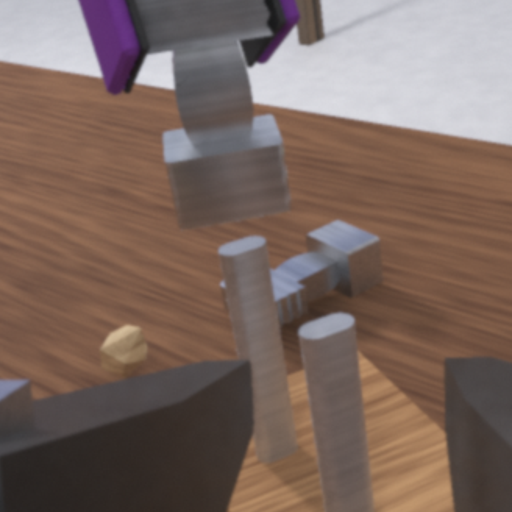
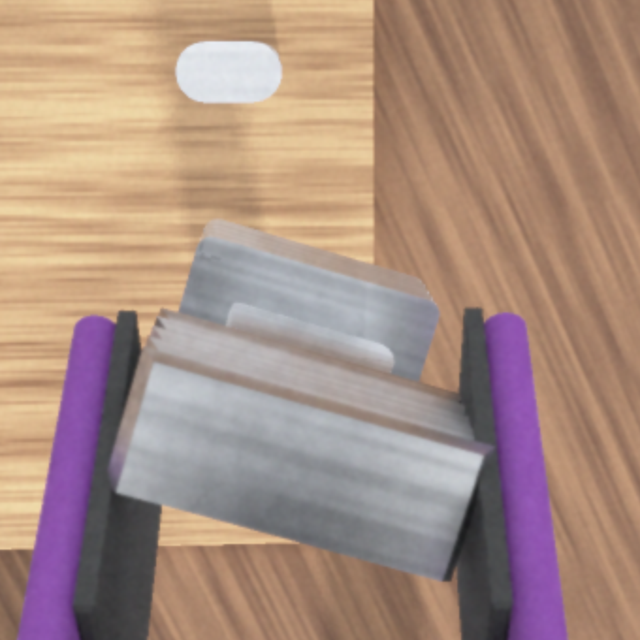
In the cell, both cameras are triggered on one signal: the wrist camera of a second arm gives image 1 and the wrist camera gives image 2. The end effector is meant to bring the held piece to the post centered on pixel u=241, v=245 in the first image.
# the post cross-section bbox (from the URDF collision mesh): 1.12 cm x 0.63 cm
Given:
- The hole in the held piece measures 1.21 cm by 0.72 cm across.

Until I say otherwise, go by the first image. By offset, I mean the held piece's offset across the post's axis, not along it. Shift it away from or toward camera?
Away

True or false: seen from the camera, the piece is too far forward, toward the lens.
True

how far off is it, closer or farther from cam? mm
closer, 18.9 mm

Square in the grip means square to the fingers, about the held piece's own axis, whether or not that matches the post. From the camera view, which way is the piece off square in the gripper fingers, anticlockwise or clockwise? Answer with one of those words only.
clockwise

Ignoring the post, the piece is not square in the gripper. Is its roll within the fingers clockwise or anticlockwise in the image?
Clockwise

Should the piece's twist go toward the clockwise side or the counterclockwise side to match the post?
counterclockwise

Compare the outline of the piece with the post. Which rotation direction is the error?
Clockwise

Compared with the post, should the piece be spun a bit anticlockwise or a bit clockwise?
anticlockwise
